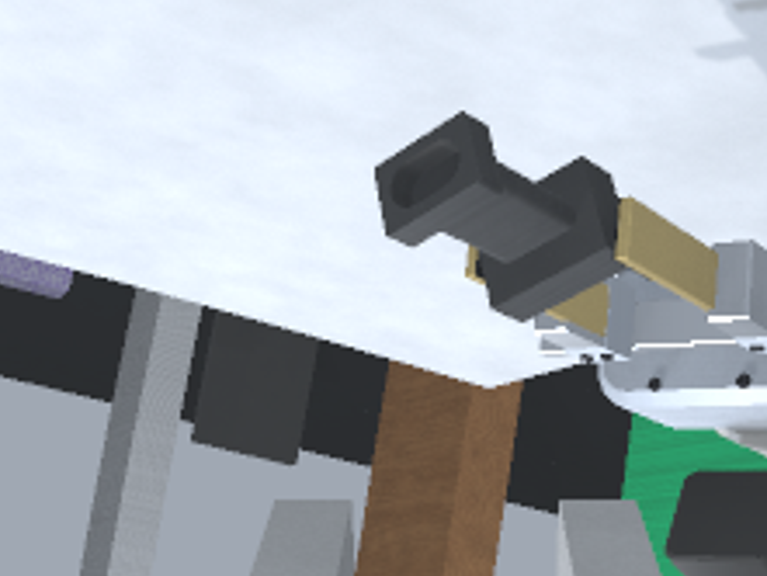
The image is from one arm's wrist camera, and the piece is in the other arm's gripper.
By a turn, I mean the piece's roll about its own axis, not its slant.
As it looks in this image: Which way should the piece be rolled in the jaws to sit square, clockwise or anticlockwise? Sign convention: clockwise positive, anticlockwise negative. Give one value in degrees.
21
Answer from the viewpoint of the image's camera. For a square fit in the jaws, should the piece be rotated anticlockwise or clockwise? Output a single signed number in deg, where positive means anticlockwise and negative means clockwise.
-21
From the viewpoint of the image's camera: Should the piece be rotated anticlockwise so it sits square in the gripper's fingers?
No
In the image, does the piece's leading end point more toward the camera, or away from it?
Toward
